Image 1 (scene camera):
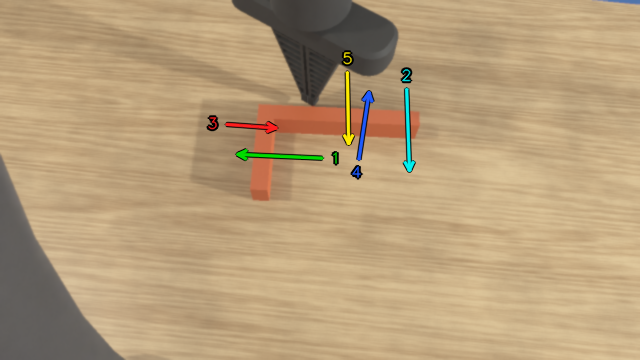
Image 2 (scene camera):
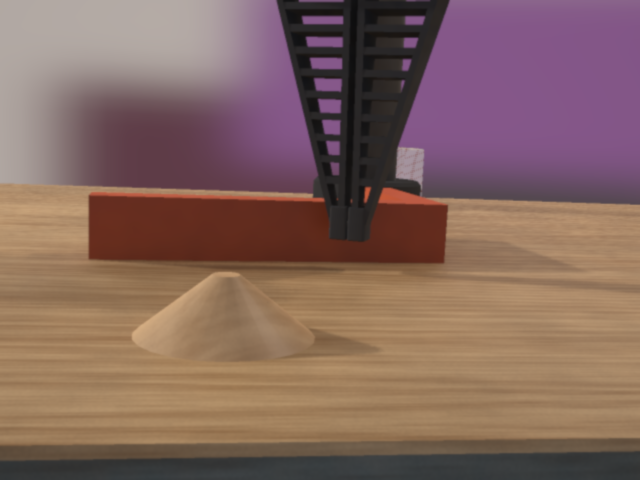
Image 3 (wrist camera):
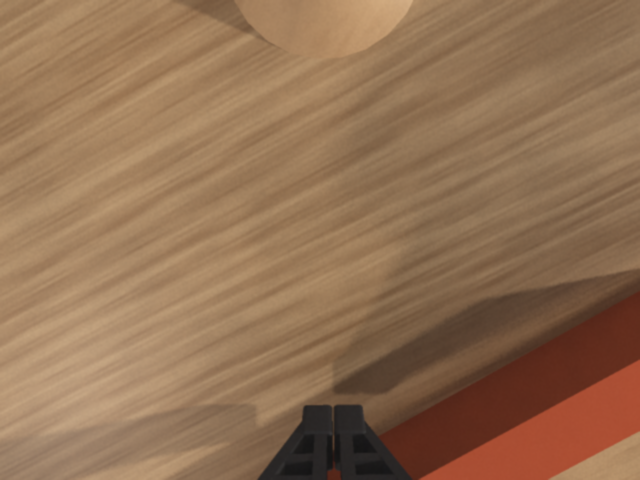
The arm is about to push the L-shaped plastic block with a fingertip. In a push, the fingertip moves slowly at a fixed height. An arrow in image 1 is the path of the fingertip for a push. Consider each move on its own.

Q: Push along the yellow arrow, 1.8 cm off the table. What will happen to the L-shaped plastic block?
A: It slides, and turns clockwise by about 25° (seen from above).

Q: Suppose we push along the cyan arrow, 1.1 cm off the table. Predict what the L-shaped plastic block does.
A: It slides, and turns clockwise by about 25° (seen from above).

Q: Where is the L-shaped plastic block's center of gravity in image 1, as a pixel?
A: [314, 133]

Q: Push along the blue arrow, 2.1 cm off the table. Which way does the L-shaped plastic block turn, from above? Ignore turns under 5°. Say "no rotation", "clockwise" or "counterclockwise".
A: counterclockwise
